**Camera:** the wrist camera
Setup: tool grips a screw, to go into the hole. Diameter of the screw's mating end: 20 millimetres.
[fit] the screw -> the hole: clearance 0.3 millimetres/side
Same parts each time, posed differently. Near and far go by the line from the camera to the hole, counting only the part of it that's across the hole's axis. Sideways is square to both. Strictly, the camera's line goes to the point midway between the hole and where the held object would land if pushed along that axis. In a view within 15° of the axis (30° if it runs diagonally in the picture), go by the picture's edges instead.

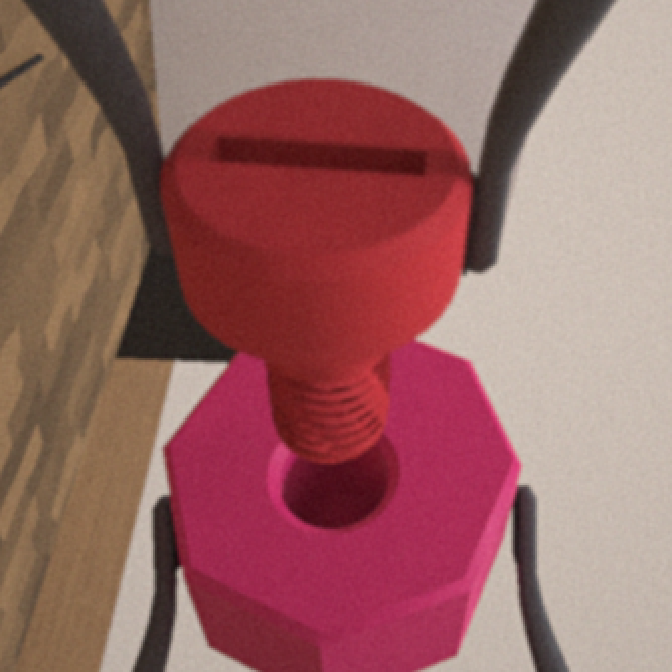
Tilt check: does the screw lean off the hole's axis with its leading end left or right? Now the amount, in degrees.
0 deg
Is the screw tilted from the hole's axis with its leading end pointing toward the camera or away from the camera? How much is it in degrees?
0 deg
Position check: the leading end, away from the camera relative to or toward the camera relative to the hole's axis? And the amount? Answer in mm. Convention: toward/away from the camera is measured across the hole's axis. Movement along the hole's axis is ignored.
Away, 0.1 mm
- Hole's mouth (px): (334, 471)
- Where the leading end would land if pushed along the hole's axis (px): (334, 471)
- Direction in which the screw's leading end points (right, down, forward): [-0.08, 0.72, 0.69]

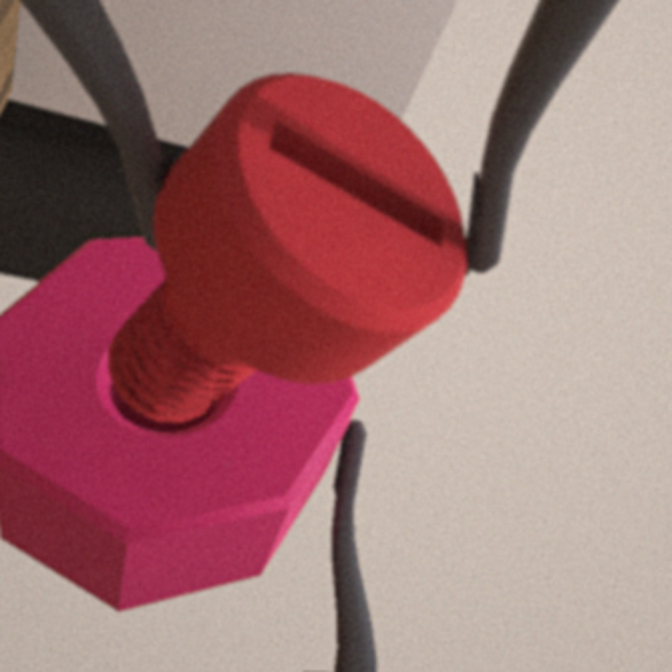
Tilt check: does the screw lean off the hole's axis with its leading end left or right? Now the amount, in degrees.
Left, 21 deg
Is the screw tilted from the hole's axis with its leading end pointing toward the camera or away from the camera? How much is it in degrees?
Away, 5 deg
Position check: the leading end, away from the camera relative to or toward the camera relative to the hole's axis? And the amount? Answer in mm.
Toward, 7.1 mm
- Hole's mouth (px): (169, 376)
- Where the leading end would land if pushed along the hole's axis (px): (158, 410)
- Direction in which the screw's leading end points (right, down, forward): [-0.65, 0.50, 0.58]

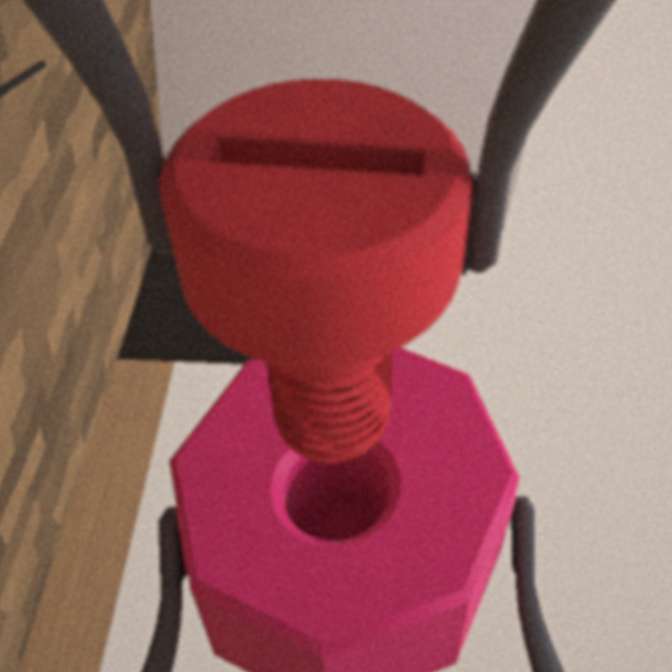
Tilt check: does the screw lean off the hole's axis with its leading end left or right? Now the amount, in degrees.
0 deg
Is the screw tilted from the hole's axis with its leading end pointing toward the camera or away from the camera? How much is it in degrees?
0 deg
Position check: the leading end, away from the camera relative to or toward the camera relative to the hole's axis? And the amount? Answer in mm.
0.0 mm
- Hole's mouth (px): (336, 484)
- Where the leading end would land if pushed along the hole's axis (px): (336, 484)
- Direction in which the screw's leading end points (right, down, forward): [-0.08, 0.72, 0.69]

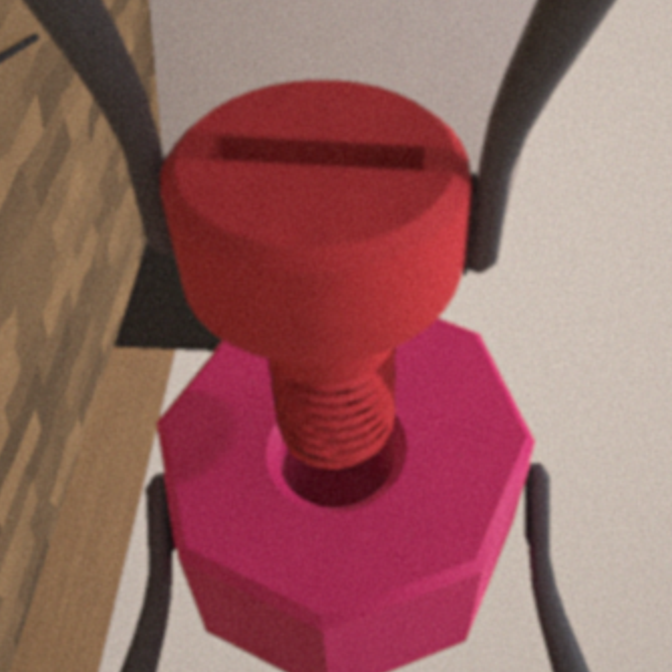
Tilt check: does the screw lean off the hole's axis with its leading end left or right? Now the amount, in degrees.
Right, 1 deg
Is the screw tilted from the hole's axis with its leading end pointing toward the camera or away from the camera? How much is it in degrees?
Toward, 3 deg
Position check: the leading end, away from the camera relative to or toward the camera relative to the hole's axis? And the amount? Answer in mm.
Away, 0.2 mm
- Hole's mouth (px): (337, 447)
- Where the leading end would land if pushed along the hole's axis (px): (338, 446)
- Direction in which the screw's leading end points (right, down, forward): [-0.06, 0.74, 0.67]

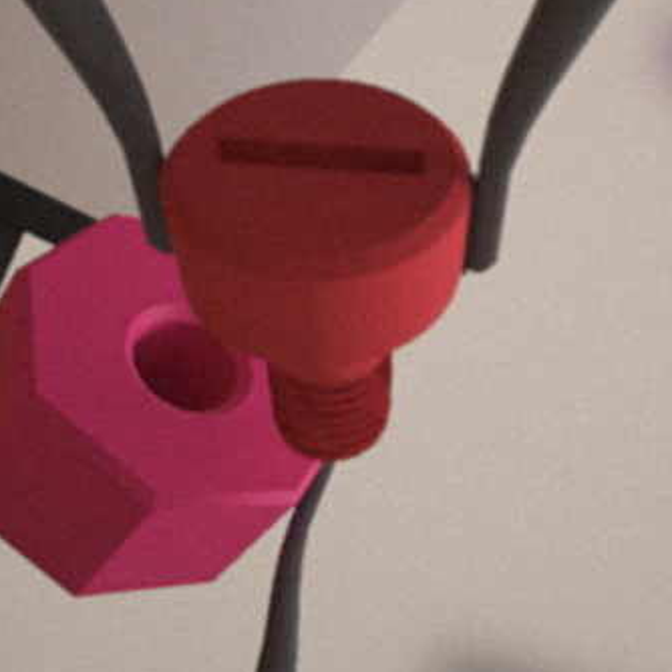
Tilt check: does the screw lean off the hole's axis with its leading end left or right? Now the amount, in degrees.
Right, 27 deg
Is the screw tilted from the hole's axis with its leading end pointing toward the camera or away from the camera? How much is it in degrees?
Away, 21 deg
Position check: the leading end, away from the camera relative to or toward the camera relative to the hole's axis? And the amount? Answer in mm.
Toward, 5.0 mm
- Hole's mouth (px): (191, 357)
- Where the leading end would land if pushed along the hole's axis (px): (282, 463)
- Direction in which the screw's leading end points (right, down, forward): [-0.08, 0.72, 0.69]
